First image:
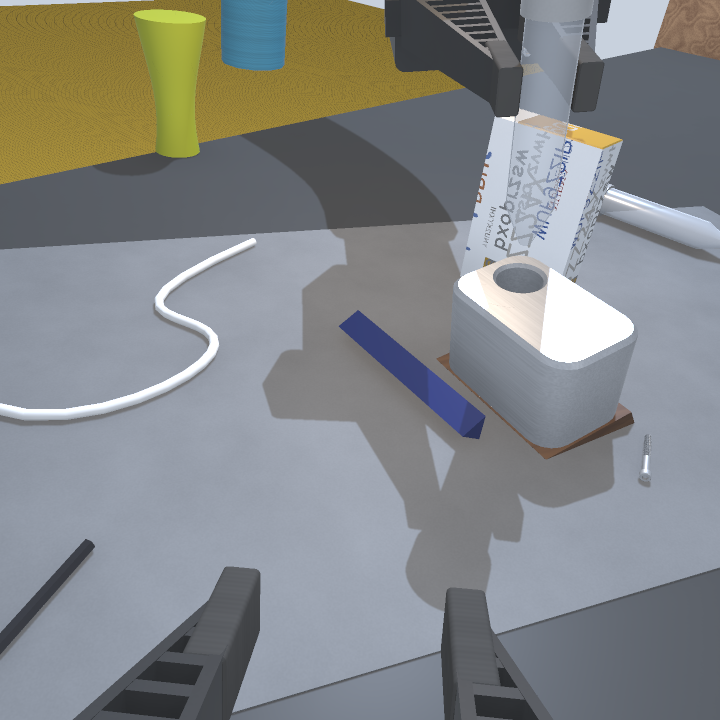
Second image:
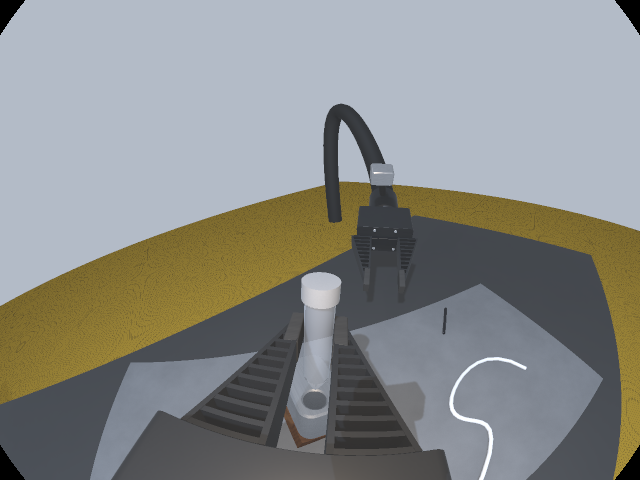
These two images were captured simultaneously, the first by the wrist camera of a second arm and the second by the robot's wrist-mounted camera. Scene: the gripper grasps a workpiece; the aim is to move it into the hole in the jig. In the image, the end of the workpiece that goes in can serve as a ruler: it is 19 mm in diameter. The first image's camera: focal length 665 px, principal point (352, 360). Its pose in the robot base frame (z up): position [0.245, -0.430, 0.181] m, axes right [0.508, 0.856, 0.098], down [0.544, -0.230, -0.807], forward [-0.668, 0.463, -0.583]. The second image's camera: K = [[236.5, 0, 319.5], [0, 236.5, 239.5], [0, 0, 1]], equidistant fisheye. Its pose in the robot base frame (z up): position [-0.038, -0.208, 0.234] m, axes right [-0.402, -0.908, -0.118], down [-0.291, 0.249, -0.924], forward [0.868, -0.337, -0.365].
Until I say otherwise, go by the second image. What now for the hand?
It's lined up and straight, so guide it straight in.
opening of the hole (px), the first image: (520, 277)
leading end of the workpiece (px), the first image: (524, 242)
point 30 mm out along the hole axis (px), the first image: (528, 215)
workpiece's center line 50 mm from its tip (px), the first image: (540, 123)
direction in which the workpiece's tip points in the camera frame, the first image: [0.05, 0.75, 0.66]
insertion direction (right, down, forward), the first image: [0.05, 0.75, 0.66]
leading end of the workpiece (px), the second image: (315, 387)
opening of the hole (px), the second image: (314, 399)
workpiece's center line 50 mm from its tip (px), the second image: (318, 344)
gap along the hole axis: 17 mm
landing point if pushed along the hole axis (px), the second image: (314, 399)
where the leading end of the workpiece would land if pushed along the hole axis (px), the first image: (520, 278)
